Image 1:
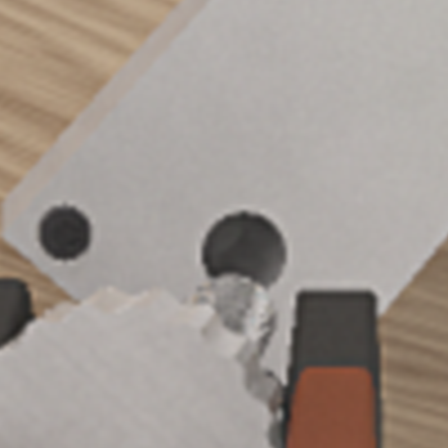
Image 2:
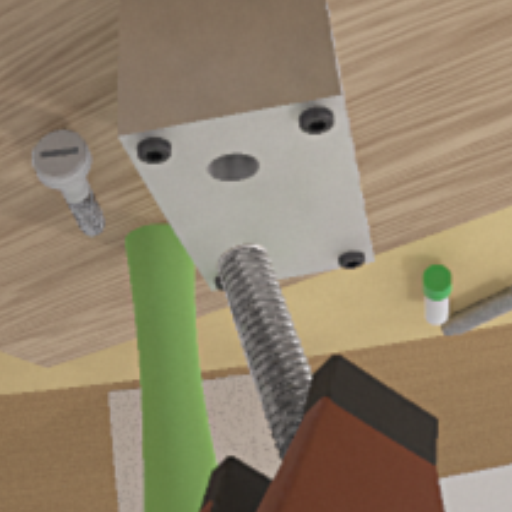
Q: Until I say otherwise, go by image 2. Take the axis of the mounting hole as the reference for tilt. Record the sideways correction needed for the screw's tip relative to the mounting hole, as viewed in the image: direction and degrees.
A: Right, 9.5°

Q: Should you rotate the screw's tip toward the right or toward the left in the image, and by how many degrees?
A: Toward the right, 9.5°

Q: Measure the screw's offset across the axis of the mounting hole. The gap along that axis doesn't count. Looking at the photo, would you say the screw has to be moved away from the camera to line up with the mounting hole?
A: Yes

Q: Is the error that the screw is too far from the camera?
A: No

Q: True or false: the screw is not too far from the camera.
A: True

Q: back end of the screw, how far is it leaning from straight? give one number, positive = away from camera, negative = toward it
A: -12.1°

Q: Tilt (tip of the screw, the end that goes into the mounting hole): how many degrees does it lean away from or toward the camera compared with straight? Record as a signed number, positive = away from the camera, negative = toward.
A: 12.1°

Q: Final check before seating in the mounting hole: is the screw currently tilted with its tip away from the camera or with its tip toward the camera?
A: It is tilted with its tip 12.1° away from the camera.
